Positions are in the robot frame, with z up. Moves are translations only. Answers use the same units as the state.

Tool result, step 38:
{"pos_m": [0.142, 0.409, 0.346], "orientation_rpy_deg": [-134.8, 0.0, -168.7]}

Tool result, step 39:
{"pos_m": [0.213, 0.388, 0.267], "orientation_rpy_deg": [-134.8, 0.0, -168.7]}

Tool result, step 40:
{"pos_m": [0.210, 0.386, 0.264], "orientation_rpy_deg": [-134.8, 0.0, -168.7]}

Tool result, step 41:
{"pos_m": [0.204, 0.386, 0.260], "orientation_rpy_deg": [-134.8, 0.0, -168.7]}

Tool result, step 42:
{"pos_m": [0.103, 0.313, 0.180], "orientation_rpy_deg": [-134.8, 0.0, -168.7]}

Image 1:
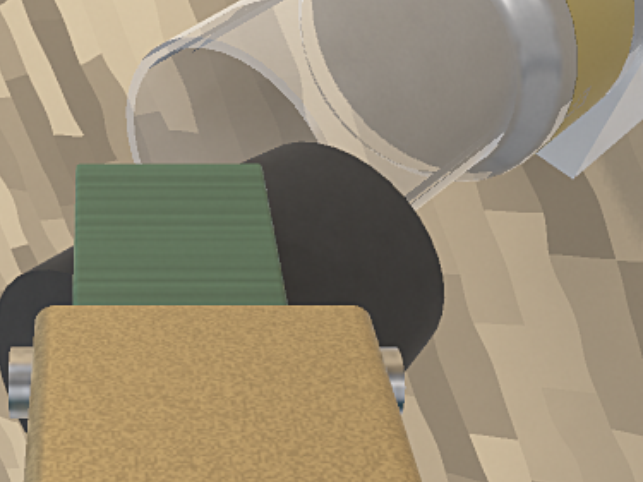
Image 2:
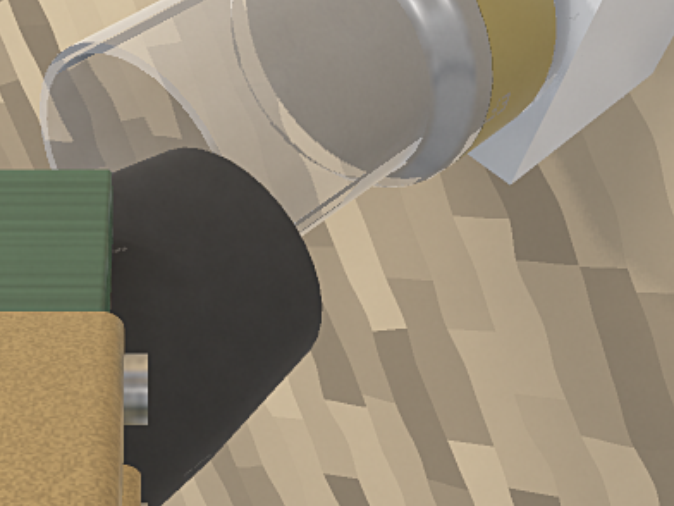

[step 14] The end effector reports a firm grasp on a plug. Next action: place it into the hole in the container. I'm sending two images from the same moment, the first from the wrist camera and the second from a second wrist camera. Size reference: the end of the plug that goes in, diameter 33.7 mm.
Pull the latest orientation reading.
[-134.8, 0.0, -168.7]

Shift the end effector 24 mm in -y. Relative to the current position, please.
[0.000, -0.024, 0.000]

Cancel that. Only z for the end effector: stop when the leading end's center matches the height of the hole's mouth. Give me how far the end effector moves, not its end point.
[0.000, 0.000, -0.006]
